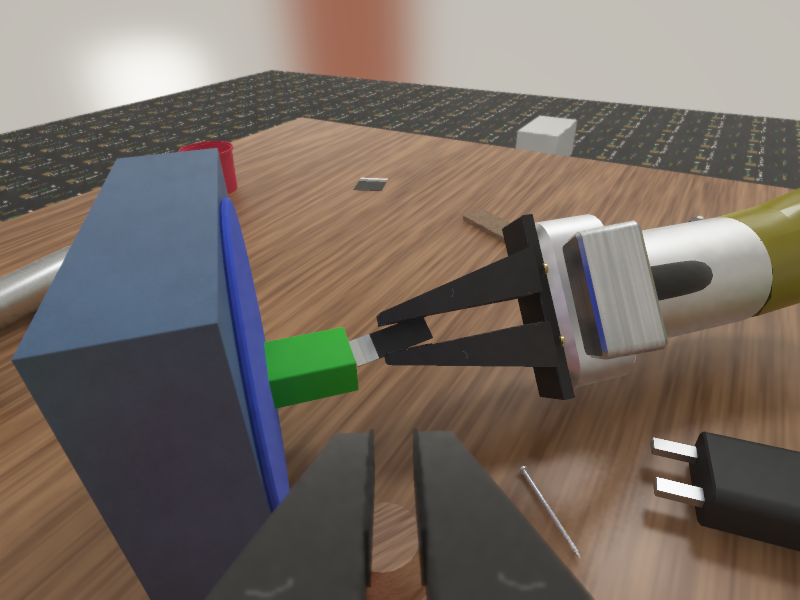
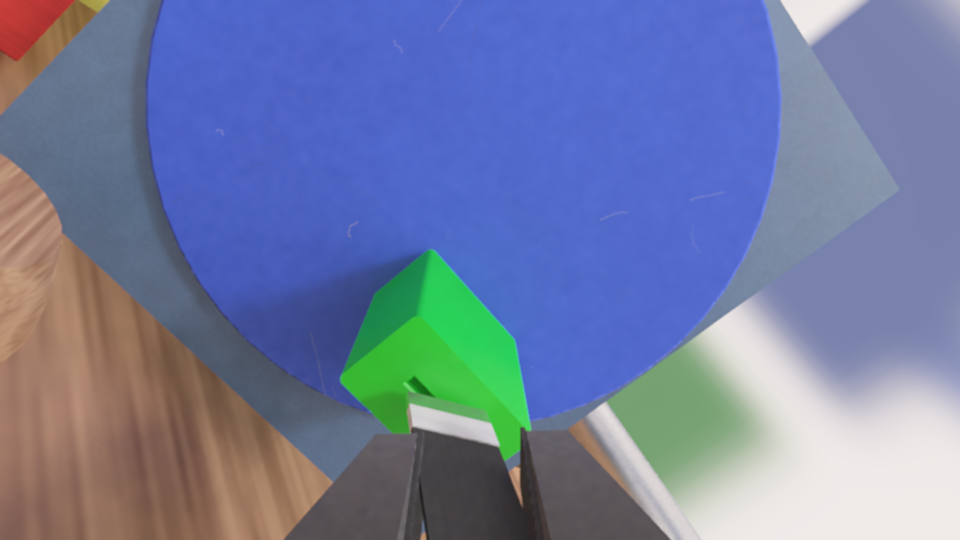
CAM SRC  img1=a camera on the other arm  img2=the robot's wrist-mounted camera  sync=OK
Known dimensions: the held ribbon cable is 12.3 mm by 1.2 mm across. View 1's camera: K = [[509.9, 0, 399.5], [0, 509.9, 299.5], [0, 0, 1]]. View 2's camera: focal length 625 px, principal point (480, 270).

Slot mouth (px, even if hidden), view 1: (350, 357)
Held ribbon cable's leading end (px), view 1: (352, 354)
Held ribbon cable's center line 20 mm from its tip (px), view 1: (394, 338)
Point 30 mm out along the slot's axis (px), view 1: (415, 344)
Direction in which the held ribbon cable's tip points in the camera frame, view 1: [-0.92, 0.33, -0.20]
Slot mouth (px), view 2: (438, 409)
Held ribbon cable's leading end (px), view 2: (446, 404)
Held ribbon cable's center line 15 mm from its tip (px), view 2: (461, 459)
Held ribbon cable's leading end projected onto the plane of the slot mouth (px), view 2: (446, 400)
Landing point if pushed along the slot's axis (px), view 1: (350, 354)

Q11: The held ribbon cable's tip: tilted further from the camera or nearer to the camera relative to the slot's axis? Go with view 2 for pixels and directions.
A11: Further

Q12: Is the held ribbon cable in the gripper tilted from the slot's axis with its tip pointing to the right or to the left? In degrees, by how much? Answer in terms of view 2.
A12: 9° left

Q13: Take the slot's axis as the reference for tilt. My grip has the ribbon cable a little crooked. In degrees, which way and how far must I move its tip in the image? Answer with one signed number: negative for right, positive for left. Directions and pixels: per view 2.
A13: -9°

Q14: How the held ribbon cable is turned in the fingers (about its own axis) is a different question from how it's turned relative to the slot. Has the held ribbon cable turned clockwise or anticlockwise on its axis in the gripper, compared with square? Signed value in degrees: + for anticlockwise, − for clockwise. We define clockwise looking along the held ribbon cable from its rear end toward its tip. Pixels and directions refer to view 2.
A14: -21

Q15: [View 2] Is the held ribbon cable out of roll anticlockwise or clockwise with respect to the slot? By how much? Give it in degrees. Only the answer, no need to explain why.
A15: 30° anticlockwise

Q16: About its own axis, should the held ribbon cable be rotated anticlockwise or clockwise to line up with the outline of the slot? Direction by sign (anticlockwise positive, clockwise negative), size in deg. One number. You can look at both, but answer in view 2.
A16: -30

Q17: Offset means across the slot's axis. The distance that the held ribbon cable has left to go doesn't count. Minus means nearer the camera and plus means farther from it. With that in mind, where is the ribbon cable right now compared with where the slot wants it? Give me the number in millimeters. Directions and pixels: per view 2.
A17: -1.5 mm

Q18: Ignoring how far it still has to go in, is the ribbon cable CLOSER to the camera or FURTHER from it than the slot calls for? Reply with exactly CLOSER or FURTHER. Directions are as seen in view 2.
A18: CLOSER
